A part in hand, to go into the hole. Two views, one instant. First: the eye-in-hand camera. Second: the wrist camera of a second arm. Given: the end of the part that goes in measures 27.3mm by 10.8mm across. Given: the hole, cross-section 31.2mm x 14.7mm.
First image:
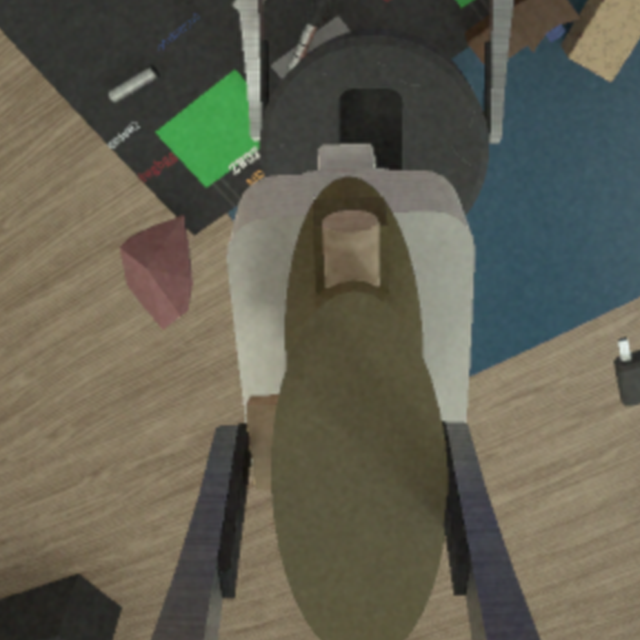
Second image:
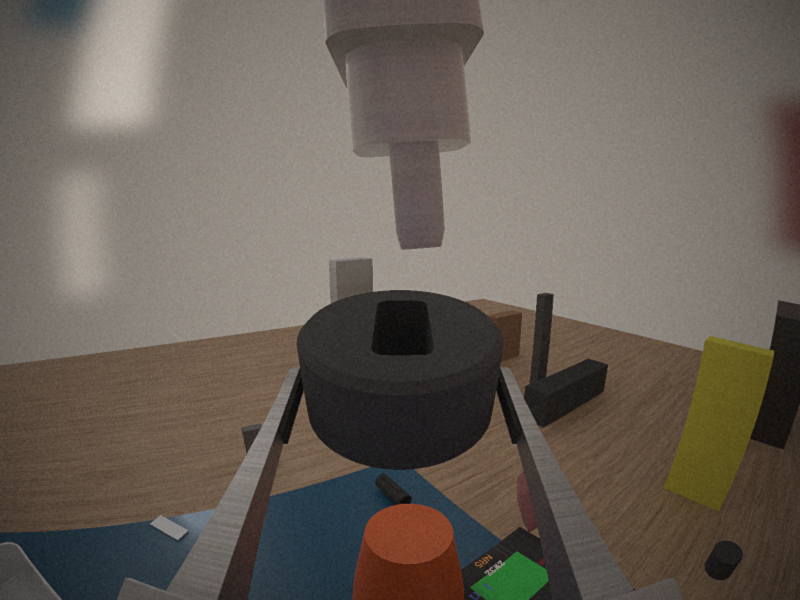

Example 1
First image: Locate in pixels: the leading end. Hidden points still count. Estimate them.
(347, 200)

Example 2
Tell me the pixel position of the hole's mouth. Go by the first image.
(370, 155)

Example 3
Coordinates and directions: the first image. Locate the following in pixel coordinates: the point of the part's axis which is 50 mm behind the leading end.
(352, 322)

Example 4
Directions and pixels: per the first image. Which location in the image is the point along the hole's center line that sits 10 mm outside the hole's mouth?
(368, 165)

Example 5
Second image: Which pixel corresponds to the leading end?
(418, 241)

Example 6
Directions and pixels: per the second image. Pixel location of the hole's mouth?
(402, 324)

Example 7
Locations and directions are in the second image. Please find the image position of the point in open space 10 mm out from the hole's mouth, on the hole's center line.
(402, 288)

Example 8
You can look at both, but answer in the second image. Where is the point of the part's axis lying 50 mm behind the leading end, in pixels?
(401, 51)

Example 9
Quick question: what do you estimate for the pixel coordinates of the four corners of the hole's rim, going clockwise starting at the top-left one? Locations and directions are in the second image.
(377, 300), (426, 300), (435, 355), (370, 355)

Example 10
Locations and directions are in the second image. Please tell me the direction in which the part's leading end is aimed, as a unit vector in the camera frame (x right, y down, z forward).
[0.08, 0.96, 0.28]

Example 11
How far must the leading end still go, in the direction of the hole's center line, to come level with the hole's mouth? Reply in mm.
20.9 mm

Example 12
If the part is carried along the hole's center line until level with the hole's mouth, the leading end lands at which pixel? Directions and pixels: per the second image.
(416, 316)

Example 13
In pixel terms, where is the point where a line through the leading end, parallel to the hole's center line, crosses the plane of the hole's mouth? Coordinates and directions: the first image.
(353, 175)

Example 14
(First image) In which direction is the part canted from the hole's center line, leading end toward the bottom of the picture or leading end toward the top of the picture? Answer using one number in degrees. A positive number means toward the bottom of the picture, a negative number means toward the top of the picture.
-6

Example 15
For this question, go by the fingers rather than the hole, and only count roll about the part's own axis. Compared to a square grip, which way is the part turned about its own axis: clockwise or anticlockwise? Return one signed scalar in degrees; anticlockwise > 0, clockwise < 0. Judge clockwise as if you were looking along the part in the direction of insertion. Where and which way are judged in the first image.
+1

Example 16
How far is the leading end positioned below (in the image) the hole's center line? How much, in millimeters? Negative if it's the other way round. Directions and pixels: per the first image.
+4.9

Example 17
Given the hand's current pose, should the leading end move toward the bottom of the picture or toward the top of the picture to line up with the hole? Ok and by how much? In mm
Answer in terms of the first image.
Up, 4.9 mm

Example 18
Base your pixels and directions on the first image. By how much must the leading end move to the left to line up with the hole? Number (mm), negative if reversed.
-3.9

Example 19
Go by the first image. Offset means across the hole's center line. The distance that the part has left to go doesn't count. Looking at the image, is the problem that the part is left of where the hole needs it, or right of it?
It's left of it.

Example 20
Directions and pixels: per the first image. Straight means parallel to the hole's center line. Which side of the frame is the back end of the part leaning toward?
Right

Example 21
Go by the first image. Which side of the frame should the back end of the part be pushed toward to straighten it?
Left

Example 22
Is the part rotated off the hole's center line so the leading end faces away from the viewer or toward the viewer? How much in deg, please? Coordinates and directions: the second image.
Toward, 6°

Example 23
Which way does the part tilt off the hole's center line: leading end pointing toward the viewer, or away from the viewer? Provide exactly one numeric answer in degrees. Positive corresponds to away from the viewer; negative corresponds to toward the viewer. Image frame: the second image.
-6
